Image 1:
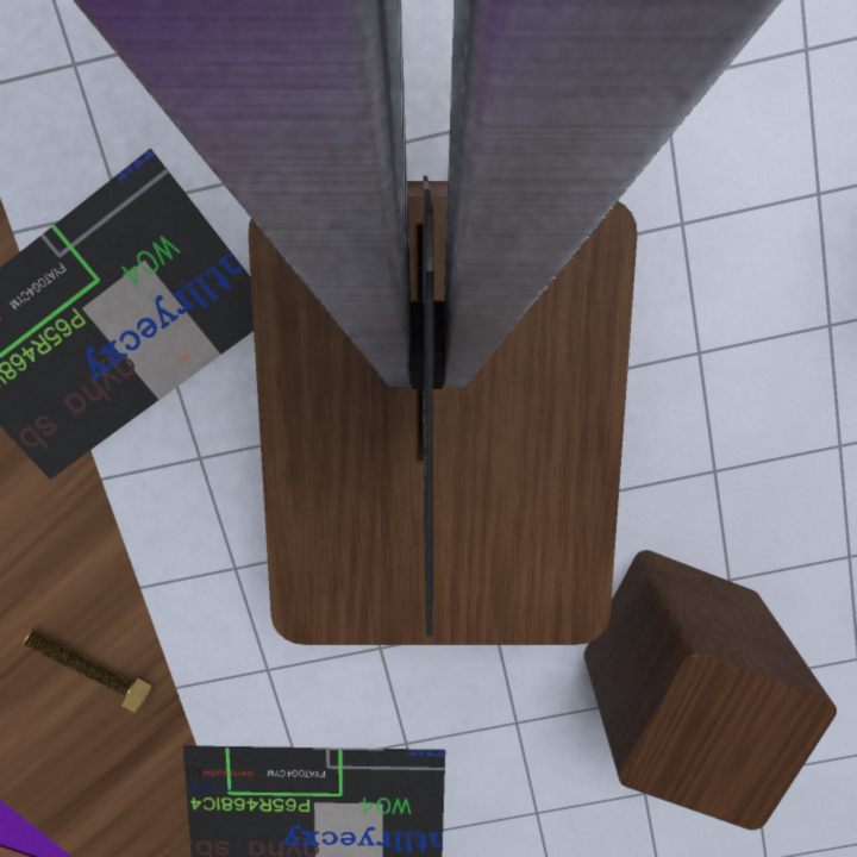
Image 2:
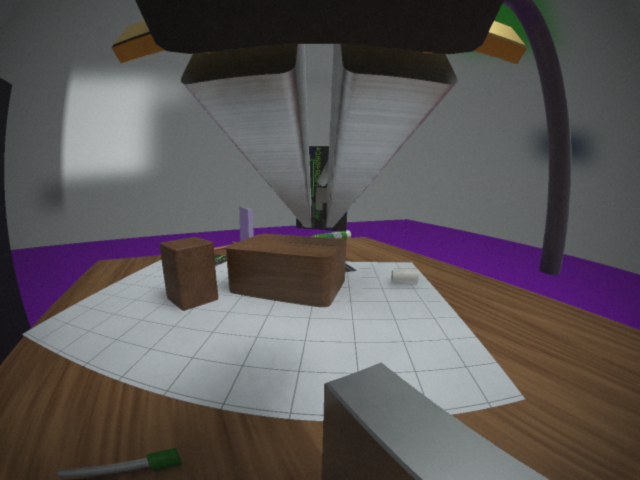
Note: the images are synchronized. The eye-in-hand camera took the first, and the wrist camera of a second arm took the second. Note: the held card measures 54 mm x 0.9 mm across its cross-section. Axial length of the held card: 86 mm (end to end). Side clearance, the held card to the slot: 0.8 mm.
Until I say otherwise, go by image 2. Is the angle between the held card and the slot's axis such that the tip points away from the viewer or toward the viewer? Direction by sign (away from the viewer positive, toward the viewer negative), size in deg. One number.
0.7

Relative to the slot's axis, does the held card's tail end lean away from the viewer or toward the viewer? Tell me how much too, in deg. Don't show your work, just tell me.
Toward, 0.7°

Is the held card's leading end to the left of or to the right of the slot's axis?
Right

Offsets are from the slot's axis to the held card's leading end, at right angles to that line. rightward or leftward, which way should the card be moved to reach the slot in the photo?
leftward

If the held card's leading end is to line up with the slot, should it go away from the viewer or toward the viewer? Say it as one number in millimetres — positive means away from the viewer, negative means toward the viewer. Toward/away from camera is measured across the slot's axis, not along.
4

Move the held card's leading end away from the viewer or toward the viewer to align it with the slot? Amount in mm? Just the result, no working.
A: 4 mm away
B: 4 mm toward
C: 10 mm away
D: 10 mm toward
A
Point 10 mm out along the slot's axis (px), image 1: (422, 359)
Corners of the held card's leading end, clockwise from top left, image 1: (422, 182), (427, 182), (427, 426), (423, 426)
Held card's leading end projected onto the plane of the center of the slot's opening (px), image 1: (425, 295)
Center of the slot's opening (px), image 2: (309, 243)
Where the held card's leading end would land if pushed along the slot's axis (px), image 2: (320, 244)

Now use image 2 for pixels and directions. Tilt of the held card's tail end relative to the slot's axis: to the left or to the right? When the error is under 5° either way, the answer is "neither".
neither
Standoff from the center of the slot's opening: 16 mm
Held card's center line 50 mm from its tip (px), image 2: (321, 181)
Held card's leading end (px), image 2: (320, 229)
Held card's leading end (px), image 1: (425, 309)
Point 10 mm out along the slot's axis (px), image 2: (309, 234)
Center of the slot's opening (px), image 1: (423, 348)
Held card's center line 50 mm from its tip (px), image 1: (427, 368)
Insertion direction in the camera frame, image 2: [-0.01, 0.98, 0.20]
